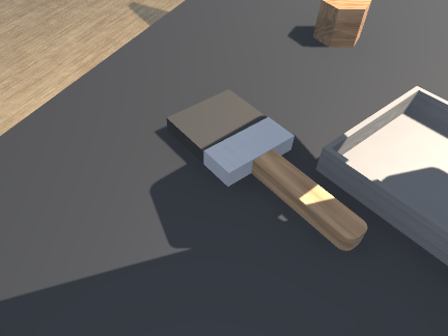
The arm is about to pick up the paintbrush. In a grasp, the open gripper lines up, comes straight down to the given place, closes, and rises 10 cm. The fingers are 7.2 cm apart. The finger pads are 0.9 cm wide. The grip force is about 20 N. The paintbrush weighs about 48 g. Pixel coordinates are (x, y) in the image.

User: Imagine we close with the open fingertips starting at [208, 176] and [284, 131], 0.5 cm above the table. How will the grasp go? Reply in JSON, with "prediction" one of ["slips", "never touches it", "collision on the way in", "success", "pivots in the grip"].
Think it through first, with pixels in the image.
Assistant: Way in: clear.
The fingers overlap it by 0.8 cm from their tips.
Width at the pads: 5.8 cm
Once gripped, the pads press on it head-on.
Weight: about 48 g
Center of mass: [251, 152], 0.2 cm horizontally from the middle of where it's gripped
The pads can hold that.
Answer: {"prediction": "success"}
